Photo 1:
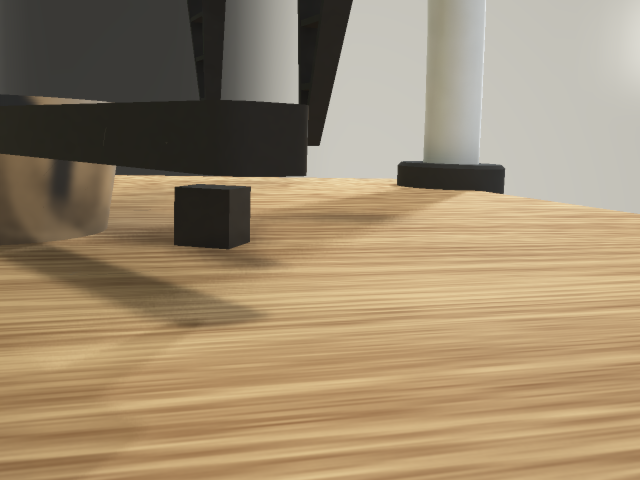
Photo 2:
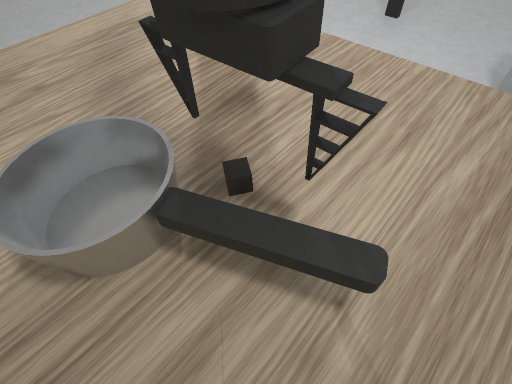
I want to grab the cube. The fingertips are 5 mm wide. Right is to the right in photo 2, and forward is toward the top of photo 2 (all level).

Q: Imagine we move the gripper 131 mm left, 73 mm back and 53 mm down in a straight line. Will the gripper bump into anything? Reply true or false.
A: true
